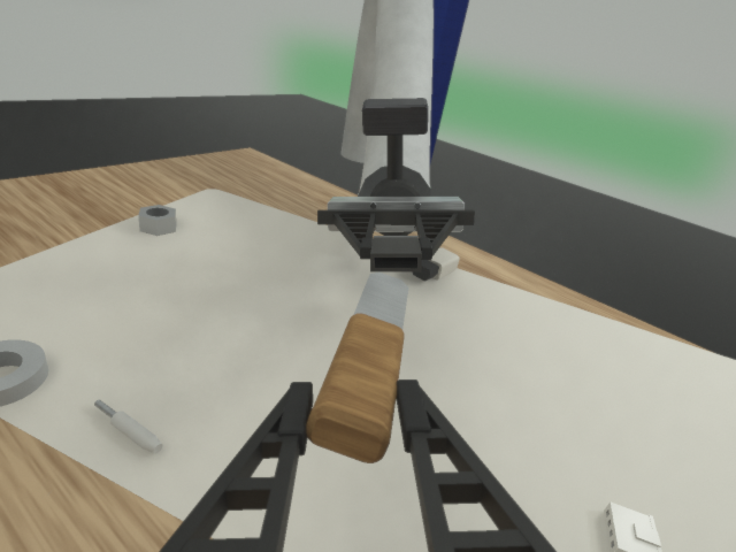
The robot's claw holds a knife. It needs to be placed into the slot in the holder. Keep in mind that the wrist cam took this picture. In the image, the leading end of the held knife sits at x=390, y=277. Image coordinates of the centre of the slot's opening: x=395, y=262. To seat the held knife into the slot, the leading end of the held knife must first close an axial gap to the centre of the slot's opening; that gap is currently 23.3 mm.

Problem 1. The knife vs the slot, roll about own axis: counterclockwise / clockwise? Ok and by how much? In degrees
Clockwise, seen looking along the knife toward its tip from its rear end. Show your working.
Across its tip, its midline runs from x=379, y=273 to x=401, y=281
Matched to the slot, that would run from x=378, y=276 to x=401, y=277
So it's rolled about 18° clockwise
Answer: Clockwise, 18°

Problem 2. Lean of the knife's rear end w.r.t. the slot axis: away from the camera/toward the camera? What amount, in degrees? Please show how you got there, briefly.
If it were straight, the knife would be seen about 18° from end-on
It's seen about 20° from end-on
Its rear end leans 20 - 18 = 2° away from the camera, so its tip points toward the camera
Answer: Away, 2°

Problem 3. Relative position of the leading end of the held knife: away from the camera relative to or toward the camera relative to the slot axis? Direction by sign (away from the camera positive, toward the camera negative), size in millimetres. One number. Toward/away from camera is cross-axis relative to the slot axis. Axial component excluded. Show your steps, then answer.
Tip at x=390, y=277, slot at x=395, y=262
Gap along the axis ≈ 23.3 mm
Pushed straight in, it lands at x=390, y=263
Its miss has a component of 0.6 px away from the camera
Scale that way ≈ 1.78 px/mm
Offset = 0.6 / 1.78 = 0.3 mm
Answer: 0.3

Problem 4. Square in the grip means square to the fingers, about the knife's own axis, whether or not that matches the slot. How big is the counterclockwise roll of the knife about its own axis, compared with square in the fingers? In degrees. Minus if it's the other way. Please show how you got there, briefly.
Across its tip, its midline runs from x=379, y=273 to x=401, y=281
Square in the fingers, that would run from x=378, y=276 to x=401, y=277
So it's rolled about 18° clockwise
Answer: -18

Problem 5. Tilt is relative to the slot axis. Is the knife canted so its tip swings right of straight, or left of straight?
Right
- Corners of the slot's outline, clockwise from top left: x=374, y=257, x=417, y=257, x=417, y=268, x=374, y=267
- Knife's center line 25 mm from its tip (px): x=384, y=296
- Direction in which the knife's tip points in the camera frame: [0.14, -0.33, 0.93]
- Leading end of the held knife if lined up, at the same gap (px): x=396, y=276
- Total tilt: 5°
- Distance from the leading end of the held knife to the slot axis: 3.0 mm
